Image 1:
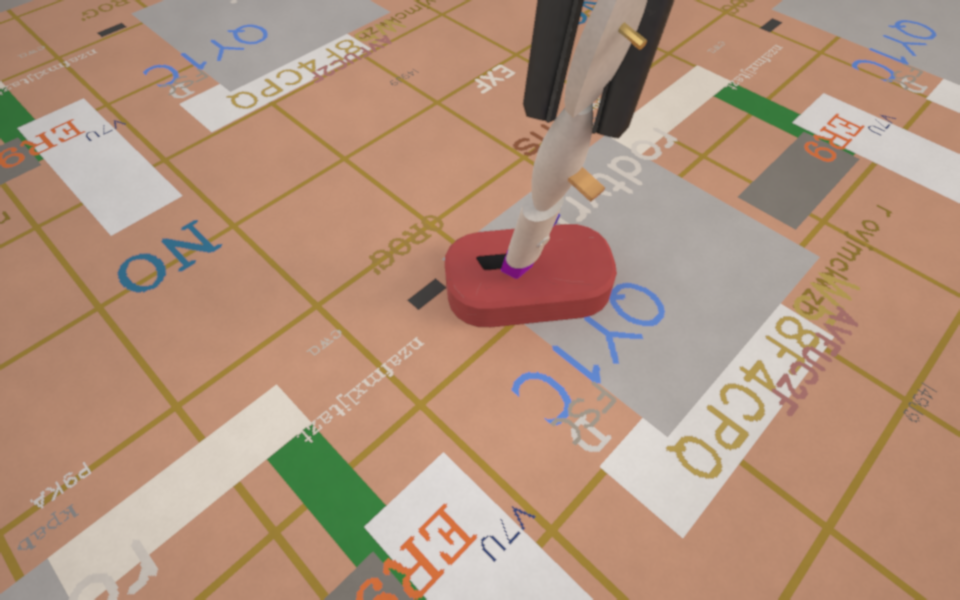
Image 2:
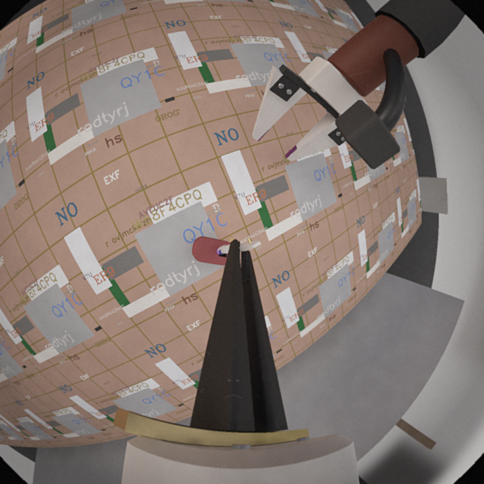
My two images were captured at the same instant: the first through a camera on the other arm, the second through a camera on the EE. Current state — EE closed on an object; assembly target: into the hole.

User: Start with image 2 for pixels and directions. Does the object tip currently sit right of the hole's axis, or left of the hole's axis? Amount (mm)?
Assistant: left, 4.2 mm
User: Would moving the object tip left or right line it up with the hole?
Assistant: right
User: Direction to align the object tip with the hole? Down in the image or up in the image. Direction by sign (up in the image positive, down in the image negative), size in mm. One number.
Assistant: -5.6
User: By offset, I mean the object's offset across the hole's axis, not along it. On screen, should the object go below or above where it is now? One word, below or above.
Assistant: below
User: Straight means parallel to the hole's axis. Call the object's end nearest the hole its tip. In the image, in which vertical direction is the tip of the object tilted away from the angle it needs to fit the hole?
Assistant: Down
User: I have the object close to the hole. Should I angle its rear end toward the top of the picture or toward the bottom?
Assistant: Bottom
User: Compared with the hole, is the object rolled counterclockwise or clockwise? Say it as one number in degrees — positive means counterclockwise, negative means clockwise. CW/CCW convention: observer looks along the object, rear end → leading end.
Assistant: 37
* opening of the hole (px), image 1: (494, 262)
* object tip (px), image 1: (518, 266)
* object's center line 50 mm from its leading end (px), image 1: (565, 146)
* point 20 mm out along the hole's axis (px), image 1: (496, 207)
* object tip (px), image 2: (219, 250)
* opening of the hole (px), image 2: (223, 254)
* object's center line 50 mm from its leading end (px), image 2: (237, 247)
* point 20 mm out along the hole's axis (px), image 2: (229, 259)
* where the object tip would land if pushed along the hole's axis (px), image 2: (219, 249)
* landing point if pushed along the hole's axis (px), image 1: (518, 273)
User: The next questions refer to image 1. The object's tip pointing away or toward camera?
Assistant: away
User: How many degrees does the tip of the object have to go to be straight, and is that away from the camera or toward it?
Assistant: 13°, toward the camera
